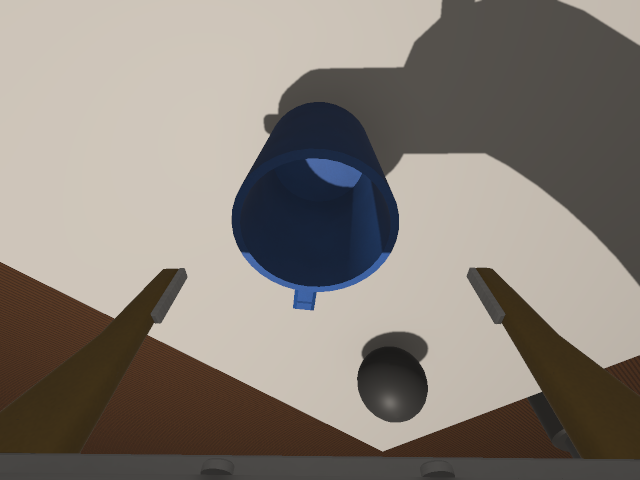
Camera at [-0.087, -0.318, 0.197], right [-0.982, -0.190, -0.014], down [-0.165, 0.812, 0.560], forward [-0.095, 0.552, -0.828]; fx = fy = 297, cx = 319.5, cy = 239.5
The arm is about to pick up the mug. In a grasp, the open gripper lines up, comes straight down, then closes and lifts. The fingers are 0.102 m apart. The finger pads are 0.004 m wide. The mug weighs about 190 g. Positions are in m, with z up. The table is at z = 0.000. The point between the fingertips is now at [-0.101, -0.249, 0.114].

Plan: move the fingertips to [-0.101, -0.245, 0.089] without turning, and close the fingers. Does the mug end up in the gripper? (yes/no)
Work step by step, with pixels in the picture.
Open fingertips: [208, 243] and [440, 242]
Their height above the table: 0.089 m
Way in: clear.
The fingers overlap it by 0.004 m from their tips.
Width at the pads: 0.066 m
Once gripped, the pads press on it about 10° from head-on.
Weight: about 190 g
Center of mass: [316, 192], 0.011 m horizontally from the middle of where it's gripped
The pads can hold that.
Answer: yes

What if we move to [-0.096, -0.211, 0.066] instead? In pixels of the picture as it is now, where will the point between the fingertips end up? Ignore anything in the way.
[303, 267]

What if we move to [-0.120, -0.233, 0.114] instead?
[362, 310]

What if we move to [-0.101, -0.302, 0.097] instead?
[359, 108]

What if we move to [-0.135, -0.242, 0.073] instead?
[388, 241]

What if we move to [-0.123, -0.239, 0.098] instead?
[369, 272]

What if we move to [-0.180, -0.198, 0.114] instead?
[463, 376]

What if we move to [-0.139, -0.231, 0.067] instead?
[386, 252]

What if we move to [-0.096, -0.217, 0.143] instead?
[292, 395]
